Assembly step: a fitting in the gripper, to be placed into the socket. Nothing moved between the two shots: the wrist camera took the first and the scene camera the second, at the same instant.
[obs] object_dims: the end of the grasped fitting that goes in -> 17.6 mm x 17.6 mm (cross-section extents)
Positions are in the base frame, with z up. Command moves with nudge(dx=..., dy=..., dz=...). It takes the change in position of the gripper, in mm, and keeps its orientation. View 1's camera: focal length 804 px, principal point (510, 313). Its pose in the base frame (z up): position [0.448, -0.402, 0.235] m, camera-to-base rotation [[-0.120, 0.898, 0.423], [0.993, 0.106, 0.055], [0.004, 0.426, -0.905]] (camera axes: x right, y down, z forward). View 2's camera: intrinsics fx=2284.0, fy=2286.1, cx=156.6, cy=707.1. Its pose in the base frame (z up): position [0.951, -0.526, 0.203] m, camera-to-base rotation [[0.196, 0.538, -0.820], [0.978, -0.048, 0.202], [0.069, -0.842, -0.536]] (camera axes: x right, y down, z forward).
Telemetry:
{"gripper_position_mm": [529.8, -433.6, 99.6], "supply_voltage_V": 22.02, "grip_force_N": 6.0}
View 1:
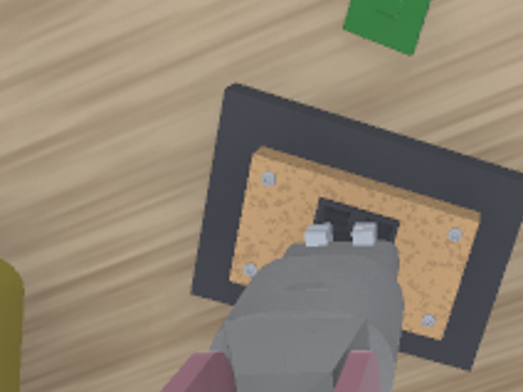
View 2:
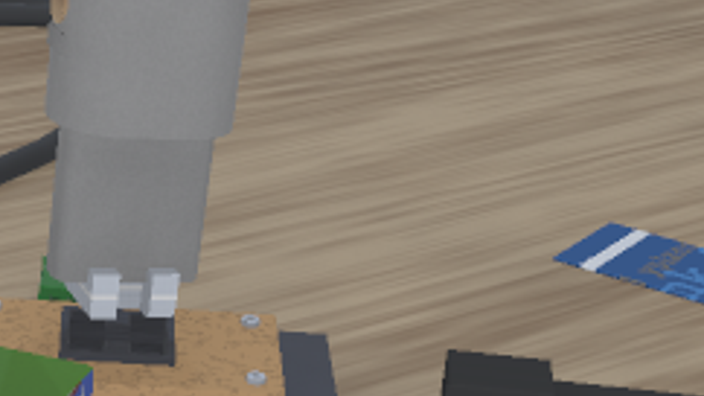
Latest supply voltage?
22.02 V
